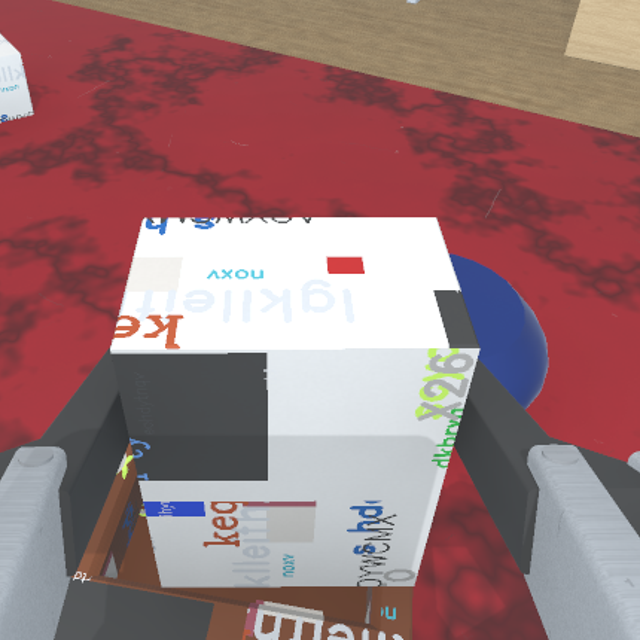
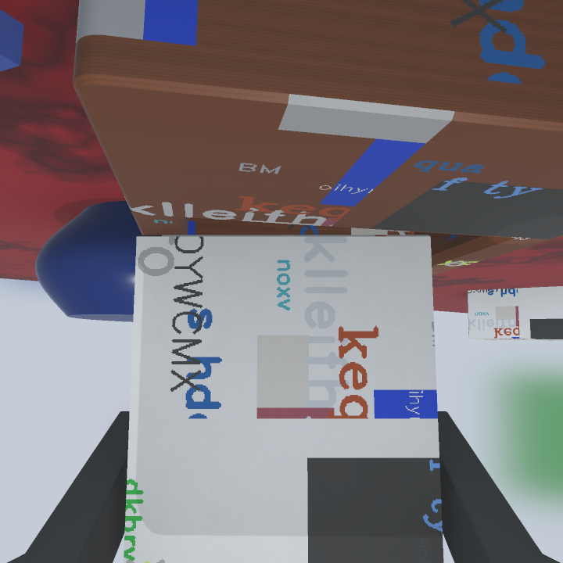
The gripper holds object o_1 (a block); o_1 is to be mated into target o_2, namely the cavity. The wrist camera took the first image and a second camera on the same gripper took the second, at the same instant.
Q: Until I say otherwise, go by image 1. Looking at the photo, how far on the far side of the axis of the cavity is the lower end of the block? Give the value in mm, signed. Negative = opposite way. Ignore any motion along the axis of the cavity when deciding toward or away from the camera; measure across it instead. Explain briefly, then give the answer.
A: Image 1: leading end at [286, 516], cavity at [249, 513]
Image 2: leading end at [283, 251], cavity at [323, 250]
Let g be the gap along the axis, d the offset away from image 1's camera, and s the offset to the right in image 1
s ≈ 9.0 mm
In image 1 it looks -0.9 mm out along the axis: 0.52 g + 0.85 d - 0.04 s = -0.9
In image 2 it looks 0.4 mm out along the axis: 0.98 g + 0.19 d - 0.02 s = 0.4
Solving: g = 0.8 mm, d = -1.1 mm
Answer: -1.1
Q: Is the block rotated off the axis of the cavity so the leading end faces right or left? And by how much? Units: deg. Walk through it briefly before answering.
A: Leading end at [286, 516]
50 mm back along its center line: [290, 373]
If it were straight, that would be at [295, 372]
The difference has a component of 5.3 px left
At about 5.23 px/mm, that's 5.3 / 5.23 = 1.0 mm
Its back end leans asin(1.0 / 50) = 1° that way, so its leading end points right
Answer: Right, 1°
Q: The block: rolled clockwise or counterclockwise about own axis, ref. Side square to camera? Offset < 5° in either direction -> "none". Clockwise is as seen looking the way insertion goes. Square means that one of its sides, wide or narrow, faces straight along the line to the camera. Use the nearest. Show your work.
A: Across its leading end, its midline runs from [170, 517] to [402, 516]
Square to the camera, that would run from [171, 512] to [402, 520]
So it's rolled about 2° counterclockwise
Answer: none
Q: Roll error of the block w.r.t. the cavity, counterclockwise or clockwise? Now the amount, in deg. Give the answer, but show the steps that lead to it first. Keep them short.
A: Across its leading end, its midline runs from [170, 517] to [402, 516]
Matched to the cavity, that would run from [174, 499] to [403, 534]
So it's rolled about 10° counterclockwise
Answer: Counterclockwise, 10°
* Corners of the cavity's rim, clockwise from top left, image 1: [151, 429], [380, 463], [371, 619], [97, 570]
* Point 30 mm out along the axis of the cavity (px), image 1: [248, 435]
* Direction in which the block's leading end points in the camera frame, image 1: [0.00, 0.77, 0.64]
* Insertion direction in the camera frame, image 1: [-0.02, 0.77, 0.63]
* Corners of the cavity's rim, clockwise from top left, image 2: [183, 220], [500, 239], [414, 269], [186, 258]
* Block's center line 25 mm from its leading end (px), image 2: [283, 366]
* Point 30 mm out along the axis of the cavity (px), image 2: [322, 387]
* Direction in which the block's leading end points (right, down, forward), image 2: [0.00, -0.99, 0.14]
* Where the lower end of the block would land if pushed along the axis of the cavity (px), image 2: [283, 248]
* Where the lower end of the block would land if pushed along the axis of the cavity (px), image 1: [286, 518]
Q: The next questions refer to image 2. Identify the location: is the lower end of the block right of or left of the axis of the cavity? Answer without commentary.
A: Left
